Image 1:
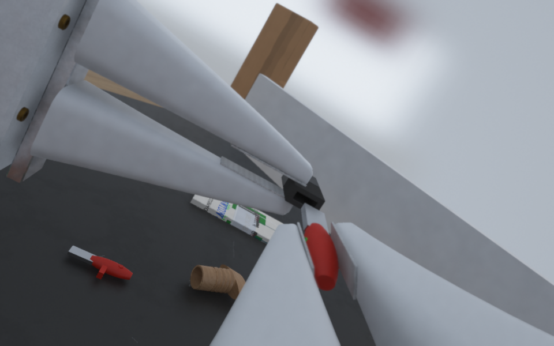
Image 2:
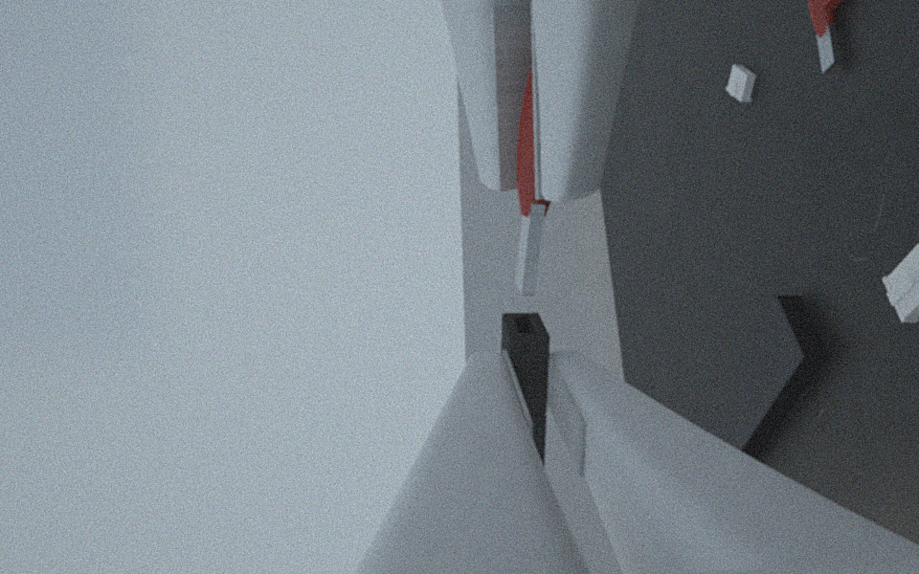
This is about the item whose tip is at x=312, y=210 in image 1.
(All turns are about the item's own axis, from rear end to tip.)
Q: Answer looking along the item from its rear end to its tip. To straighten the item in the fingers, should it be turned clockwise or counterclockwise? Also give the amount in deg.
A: 30° counterclockwise
